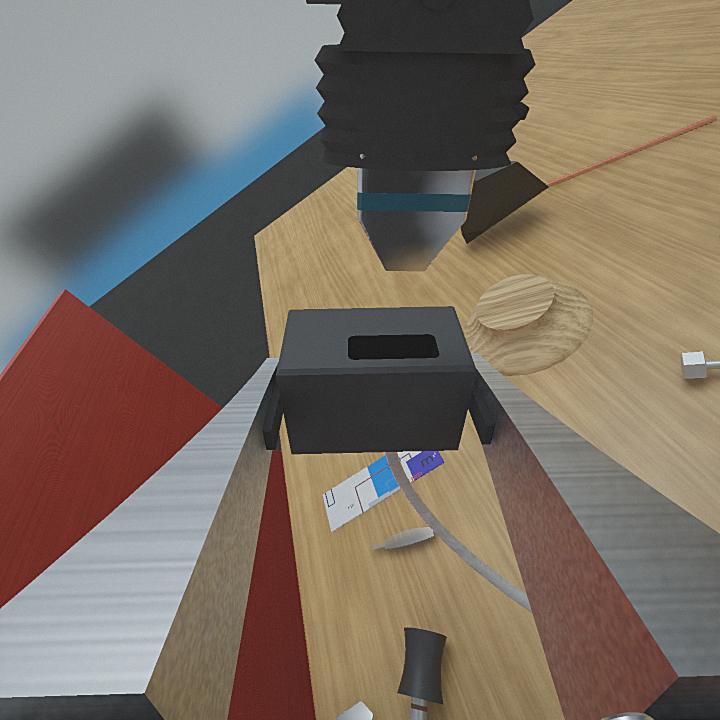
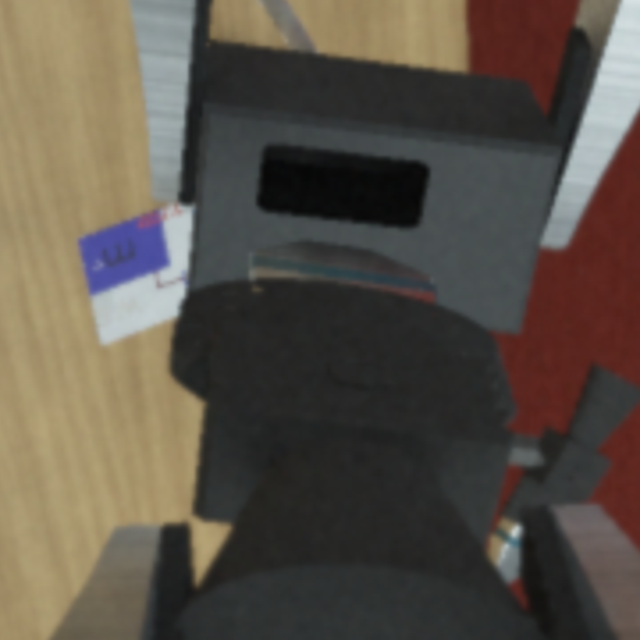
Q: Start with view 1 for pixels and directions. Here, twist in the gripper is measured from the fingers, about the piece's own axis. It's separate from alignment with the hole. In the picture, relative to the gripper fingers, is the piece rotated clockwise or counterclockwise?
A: It's rotated clockwise.
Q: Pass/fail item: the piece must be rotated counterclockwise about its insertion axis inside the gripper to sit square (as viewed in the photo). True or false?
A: True
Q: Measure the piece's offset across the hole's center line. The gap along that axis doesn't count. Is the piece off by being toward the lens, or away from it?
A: Away from the lens, 1.6 mm.
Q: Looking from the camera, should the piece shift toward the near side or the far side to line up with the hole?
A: Near side
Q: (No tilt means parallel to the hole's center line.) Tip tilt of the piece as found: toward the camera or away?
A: As found, the tip is tilted 2° away from the camera.
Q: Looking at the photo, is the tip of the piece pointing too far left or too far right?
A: It's pointing too far left.
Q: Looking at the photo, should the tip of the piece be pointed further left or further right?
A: It should be pointed further right.
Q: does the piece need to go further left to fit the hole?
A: yes
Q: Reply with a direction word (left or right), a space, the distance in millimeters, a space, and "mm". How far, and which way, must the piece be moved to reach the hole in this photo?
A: left 1.7 mm
